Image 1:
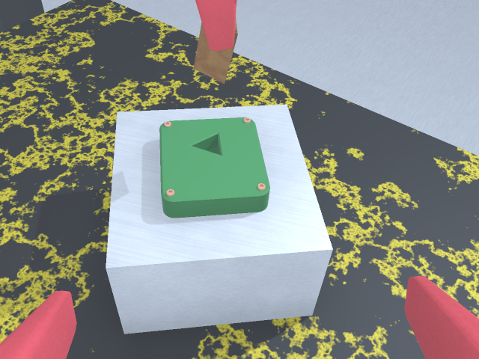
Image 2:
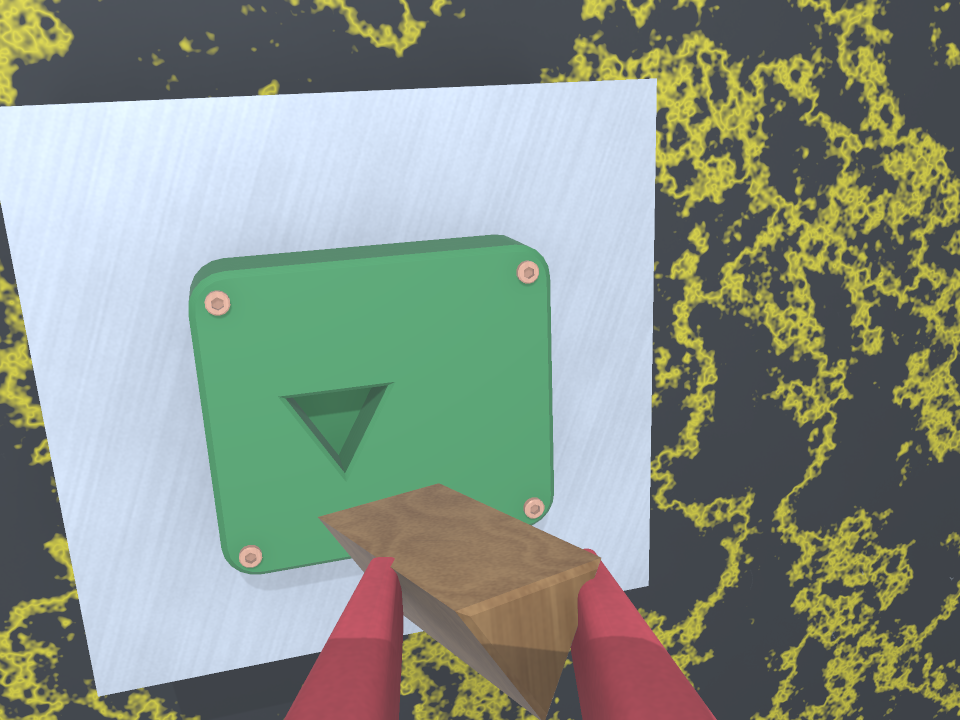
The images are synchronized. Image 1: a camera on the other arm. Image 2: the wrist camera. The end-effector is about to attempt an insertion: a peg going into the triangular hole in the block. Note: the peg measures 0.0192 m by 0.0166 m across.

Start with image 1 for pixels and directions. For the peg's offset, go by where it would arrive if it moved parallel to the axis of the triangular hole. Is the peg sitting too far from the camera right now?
Yes
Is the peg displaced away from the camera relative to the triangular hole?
Yes
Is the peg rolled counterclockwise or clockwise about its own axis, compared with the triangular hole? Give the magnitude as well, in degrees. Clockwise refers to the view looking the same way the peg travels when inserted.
0°
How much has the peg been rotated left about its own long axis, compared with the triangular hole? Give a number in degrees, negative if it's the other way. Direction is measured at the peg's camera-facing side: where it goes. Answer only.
0
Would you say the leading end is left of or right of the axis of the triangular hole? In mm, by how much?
right, 1.6 mm
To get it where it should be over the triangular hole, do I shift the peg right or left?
left
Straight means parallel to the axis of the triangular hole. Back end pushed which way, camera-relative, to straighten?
Away from the camera.
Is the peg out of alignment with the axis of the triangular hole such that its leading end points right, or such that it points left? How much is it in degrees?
left, 9°
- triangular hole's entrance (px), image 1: (210, 143)
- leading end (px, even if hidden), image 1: (213, 70)
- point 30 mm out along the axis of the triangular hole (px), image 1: (210, 106)
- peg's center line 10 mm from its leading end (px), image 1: (215, 58)
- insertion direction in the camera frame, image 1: [-0.04, 0.69, 0.72]
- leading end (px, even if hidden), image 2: (382, 534)
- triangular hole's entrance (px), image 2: (340, 420)
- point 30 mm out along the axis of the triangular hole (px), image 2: (364, 479)
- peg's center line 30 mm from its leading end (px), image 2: (494, 604)
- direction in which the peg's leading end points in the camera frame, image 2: [-0.53, -0.11, 0.84]
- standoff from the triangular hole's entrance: 53.8 mm
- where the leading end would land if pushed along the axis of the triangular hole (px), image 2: (334, 413)
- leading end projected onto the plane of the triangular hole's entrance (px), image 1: (212, 142)
